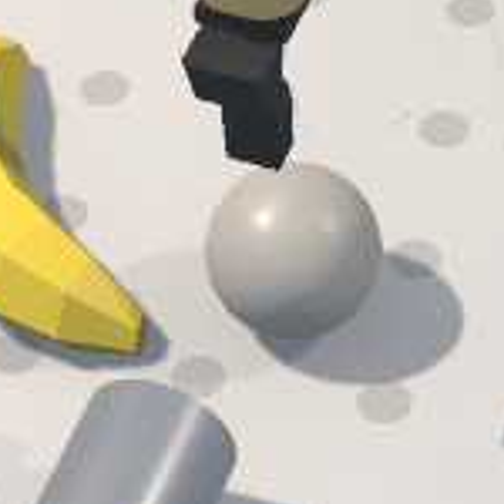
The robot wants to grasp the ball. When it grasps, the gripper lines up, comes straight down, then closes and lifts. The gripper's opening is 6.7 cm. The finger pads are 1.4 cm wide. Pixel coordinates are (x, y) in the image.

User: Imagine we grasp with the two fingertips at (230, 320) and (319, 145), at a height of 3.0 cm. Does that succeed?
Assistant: Yes.
